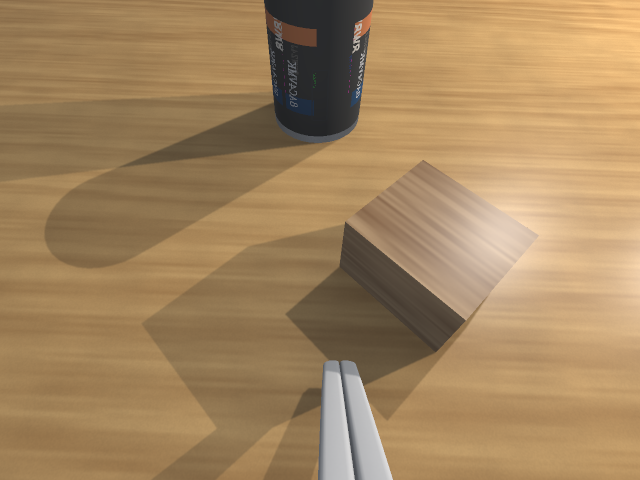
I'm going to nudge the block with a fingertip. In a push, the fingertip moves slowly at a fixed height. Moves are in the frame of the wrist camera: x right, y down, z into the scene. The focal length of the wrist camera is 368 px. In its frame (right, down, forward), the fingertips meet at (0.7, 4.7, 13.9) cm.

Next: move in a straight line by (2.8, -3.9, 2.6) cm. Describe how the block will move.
It slides, and turns clockwise by about 10° (seen from above).

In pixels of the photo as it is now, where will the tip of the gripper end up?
(398, 259)

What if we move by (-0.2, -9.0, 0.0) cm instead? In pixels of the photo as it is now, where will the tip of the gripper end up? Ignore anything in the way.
(335, 127)

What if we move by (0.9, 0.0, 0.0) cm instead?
(364, 365)
